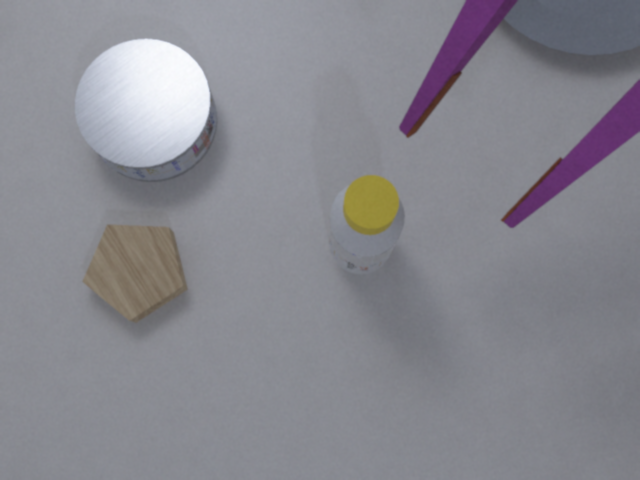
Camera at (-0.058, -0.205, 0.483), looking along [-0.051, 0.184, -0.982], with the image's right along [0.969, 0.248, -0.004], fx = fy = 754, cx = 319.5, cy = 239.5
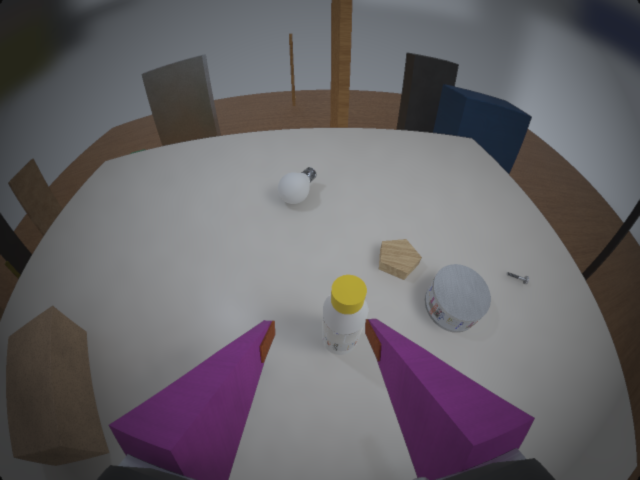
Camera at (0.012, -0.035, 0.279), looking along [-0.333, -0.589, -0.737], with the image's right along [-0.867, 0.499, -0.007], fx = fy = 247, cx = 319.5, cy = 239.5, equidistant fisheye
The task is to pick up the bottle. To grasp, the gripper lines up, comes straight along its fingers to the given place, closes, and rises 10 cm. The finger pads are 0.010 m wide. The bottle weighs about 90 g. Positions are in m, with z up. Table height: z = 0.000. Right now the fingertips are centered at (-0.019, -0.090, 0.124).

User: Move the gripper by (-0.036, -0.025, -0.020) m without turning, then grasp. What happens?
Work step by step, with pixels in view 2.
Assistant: Open fingertips: (306, 292) and (378, 290)
Their height above the table: 0.104 m
Way in: clear.
The fingers overlap it by 0.018 m from their tips.
Width at the pads: 0.027 m
Once gripped, the pads press on it head-on.
Weight: about 90 g
Center of mass: (343, 321)
The pads can hold that.
Answer: It's held firmly, and lifts cleanly.

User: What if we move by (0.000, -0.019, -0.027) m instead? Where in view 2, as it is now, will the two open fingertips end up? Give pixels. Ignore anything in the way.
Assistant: (270, 320) and (346, 320)

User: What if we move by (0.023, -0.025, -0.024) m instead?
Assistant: (240, 325) and (316, 326)

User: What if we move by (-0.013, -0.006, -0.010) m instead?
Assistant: (289, 318) and (372, 316)

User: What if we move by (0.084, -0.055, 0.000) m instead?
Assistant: (155, 309) and (221, 316)
